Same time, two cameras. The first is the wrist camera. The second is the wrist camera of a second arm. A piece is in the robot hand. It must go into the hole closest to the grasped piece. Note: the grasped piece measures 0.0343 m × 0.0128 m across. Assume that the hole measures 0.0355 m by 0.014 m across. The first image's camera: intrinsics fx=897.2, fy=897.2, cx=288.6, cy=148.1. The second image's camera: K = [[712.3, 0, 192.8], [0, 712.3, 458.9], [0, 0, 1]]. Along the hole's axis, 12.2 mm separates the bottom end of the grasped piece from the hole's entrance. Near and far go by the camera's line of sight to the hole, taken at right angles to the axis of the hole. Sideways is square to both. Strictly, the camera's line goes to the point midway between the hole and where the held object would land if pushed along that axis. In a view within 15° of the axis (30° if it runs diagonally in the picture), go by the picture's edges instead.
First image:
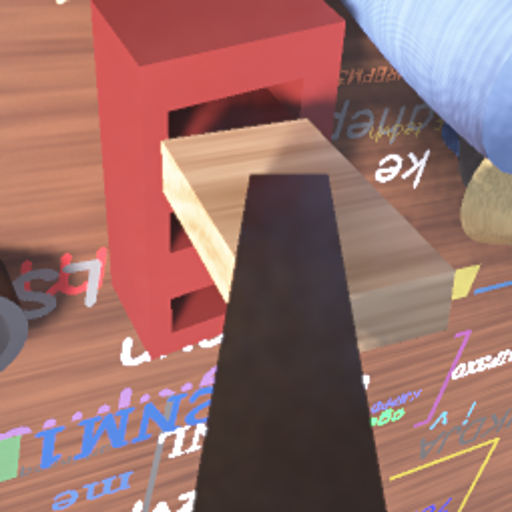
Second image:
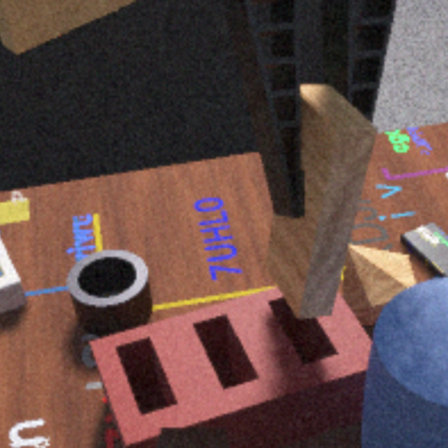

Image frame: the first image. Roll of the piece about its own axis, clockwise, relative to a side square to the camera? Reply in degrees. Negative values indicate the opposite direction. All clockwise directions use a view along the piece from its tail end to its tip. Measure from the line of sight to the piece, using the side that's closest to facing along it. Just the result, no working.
33
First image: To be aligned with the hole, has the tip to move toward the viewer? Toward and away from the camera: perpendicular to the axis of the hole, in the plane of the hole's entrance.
no
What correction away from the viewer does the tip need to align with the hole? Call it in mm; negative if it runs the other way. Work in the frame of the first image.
3
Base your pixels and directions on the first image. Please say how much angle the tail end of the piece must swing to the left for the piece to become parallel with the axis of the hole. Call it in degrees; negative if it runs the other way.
0
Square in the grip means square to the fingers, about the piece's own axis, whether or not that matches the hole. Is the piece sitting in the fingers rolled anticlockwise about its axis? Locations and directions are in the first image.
no
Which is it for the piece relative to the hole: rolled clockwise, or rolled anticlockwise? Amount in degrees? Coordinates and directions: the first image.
clockwise, 3°
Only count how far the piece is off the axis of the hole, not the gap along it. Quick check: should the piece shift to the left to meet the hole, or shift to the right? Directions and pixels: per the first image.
It should shift to the right.
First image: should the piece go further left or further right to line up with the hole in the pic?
further right
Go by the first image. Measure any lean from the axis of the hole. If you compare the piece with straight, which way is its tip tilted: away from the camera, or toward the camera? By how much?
Away from the camera, 13 degrees
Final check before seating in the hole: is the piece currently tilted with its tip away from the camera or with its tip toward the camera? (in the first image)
It is tilted with its tip 13° away from the camera.
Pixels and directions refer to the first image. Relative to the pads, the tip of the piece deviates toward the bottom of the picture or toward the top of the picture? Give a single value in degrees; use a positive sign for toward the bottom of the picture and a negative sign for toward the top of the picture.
2
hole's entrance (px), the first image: [237, 118]
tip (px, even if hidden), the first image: [235, 153]
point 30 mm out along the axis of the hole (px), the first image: [297, 192]
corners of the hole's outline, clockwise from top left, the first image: [167, 111], [303, 77], [299, 124], [168, 159]
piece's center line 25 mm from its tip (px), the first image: [275, 206]
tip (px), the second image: [296, 291]
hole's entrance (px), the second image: [301, 326]
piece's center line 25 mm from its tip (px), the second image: [309, 229]
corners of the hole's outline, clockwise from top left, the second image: [266, 301], [300, 291], [339, 353], [303, 365]
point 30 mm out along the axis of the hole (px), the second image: [306, 264]
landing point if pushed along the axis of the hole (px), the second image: [295, 315]
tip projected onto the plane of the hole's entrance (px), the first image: [212, 124]
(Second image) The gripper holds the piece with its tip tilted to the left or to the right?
The tip is tilted to the left.
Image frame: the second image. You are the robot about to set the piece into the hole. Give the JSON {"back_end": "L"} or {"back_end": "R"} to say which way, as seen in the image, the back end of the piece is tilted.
{"back_end": "R"}
